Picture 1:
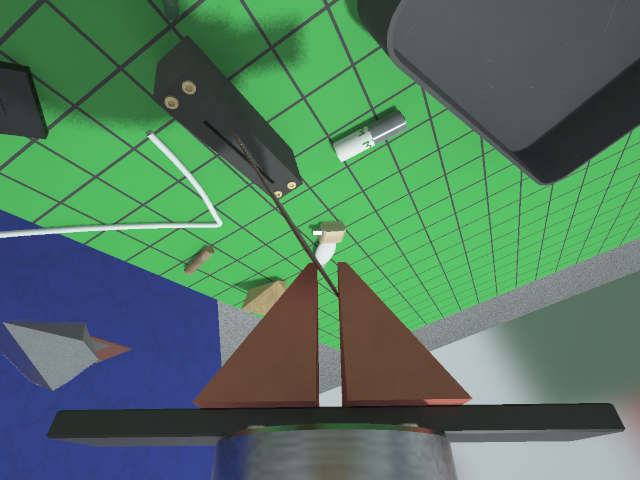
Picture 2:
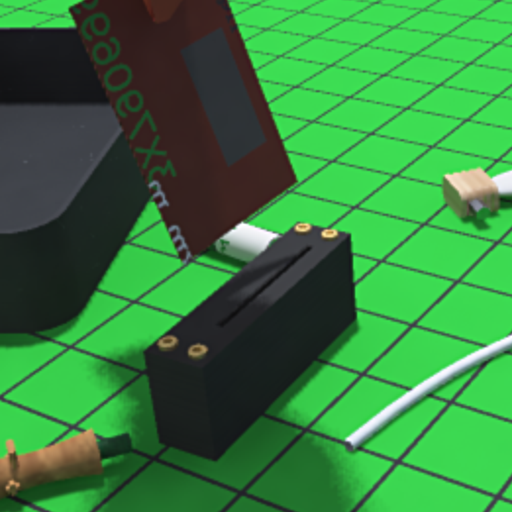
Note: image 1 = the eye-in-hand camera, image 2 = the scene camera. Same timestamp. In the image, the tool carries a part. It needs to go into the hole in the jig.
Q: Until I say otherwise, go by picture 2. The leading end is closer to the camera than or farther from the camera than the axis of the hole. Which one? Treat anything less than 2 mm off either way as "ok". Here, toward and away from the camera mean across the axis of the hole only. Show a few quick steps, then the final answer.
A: Picture 2: leading end at [242, 221], hole at [267, 283]
Picture 1: leading end at [260, 174], hole at [242, 156]
Let g be the gap along the axis, d the offset away from picture 2's camera, and s the offset to the right in picture 2
s ≈ -5.6 mm
In picture 2 it looks 21.1 mm out along the axis: 0.86 g + 0.51 d = 21.1
In picture 1 it looks 7.5 mm across the axis (right is positive): 0.95 d - 0.32 s = 7.5
Solving: g = 21.0 mm, d = 6.0 mm
Final answer: farther
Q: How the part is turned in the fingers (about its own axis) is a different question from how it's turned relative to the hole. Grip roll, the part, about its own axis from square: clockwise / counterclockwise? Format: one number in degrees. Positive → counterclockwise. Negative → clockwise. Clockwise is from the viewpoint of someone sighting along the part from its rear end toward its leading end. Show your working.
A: Across its leading end, its midline runs from [186, 262] to [294, 184]
Square in the fingers, that would run from [172, 256] to [310, 187]
So it's rolled about 22° counterclockwise
Final answer: 22
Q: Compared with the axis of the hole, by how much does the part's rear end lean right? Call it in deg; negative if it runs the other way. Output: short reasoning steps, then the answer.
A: Leading end at [242, 221]
50 mm back along its center line: [184, 82]
If it were straight, that would be at [225, 78]
The difference has a component of 41.7 px left
At about 3.27 px/mm, that's 41.7 / 3.27 = 12.8 mm
Its rear end leans asin(12.8 / 50) = 15° that way, so its leading end points right
Final answer: -15
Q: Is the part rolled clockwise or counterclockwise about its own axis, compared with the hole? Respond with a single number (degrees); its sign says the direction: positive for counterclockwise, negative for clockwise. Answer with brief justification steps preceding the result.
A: Across its leading end, its midline runs from [186, 262] to [294, 184]
Matched to the hole, that would run from [198, 262] to [283, 184]
So it's rolled about 12° clockwise
Final answer: -12
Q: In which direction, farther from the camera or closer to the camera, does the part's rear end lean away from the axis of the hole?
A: farther
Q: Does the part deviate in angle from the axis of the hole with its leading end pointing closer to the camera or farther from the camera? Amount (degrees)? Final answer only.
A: 6 degrees closer
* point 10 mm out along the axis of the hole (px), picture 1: [244, 167]
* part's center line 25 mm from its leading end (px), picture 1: [276, 199]
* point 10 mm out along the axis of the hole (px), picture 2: [264, 257]
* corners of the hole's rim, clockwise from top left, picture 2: [217, 323], [306, 246], [311, 247], [222, 325]
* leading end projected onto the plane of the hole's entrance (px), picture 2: [249, 276]
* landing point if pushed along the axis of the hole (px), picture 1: [255, 149]
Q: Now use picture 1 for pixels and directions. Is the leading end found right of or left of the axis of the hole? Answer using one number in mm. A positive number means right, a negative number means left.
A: 7.6
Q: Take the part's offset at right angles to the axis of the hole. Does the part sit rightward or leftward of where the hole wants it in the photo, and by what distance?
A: Rightward, 7.6 mm
